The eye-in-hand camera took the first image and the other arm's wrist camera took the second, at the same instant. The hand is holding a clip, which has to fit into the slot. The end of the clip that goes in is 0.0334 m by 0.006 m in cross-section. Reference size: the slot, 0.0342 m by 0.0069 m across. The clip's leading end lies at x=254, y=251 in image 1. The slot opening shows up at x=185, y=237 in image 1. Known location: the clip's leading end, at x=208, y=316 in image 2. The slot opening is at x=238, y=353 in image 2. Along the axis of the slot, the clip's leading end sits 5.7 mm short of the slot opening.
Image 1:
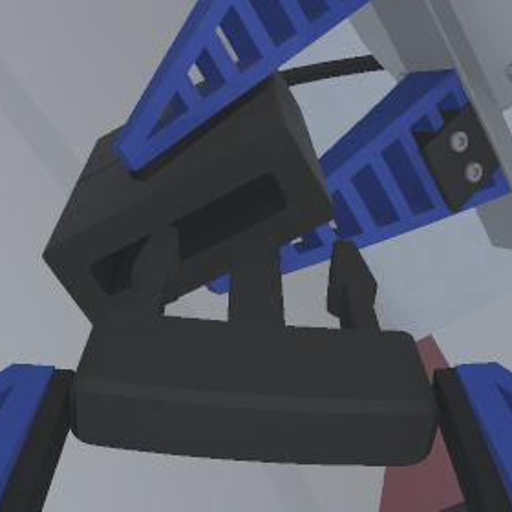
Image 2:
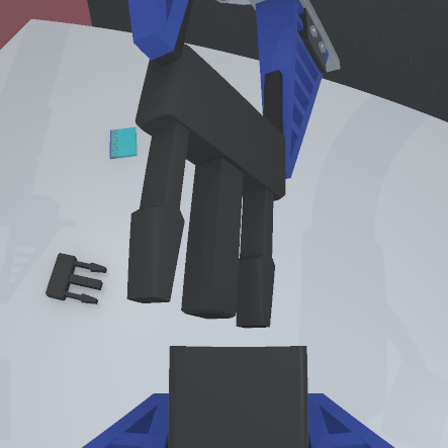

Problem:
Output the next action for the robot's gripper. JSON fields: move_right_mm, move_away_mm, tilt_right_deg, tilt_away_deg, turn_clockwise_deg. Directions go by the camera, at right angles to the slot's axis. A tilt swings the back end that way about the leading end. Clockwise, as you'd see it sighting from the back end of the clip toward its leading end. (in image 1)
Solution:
{"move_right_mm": -10.5, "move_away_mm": 0.7, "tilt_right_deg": 2, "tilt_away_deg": 2, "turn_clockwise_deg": -35}
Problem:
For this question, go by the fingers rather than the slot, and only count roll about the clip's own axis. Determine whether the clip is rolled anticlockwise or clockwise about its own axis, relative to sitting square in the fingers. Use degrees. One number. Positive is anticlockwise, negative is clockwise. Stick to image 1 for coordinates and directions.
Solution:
-5
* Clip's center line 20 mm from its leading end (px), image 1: x=254, y=319
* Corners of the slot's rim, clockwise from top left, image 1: x=85, y=266, x=270, y=170, x=291, y=205, x=108, y=297
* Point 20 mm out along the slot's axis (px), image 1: x=179, y=304
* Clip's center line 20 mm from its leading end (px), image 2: x=216, y=202
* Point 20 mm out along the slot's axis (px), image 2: x=238, y=248
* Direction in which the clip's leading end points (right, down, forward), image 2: [-0.05, 0.93, -0.37]
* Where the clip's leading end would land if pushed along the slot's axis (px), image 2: x=208, y=350
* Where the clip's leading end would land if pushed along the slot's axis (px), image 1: x=252, y=234
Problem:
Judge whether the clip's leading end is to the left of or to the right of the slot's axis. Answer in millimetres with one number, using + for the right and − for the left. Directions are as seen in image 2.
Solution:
-5.1
